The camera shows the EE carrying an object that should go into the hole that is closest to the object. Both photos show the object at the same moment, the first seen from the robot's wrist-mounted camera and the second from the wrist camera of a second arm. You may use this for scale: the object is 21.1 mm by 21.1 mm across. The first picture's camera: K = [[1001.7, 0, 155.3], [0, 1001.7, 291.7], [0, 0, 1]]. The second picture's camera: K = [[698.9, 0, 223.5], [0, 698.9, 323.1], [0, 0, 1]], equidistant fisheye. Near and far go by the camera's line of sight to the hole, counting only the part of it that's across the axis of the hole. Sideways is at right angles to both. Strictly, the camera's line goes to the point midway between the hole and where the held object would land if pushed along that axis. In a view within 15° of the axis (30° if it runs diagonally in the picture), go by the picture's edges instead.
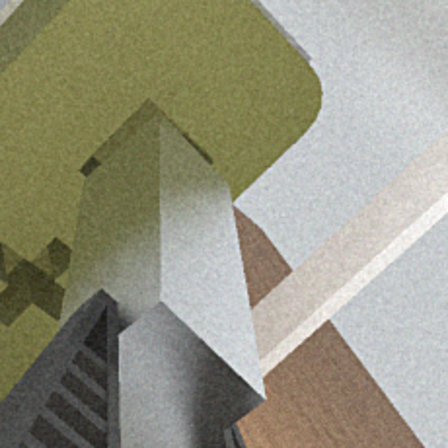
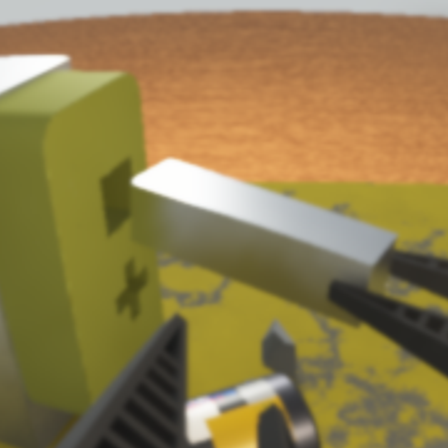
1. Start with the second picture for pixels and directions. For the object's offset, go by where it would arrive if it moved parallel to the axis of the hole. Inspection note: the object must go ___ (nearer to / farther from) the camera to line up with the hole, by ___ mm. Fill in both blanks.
Farther from, 2 mm

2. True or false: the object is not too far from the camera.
True

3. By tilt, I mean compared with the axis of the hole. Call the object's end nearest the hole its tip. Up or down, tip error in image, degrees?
Up 10.1°

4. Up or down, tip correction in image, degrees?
Down 10.1°

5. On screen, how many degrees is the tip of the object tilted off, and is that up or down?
10.1°, up

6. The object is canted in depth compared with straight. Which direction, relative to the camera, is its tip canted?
Away from the camera

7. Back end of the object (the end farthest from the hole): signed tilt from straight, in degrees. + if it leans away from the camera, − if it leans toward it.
-6.0°
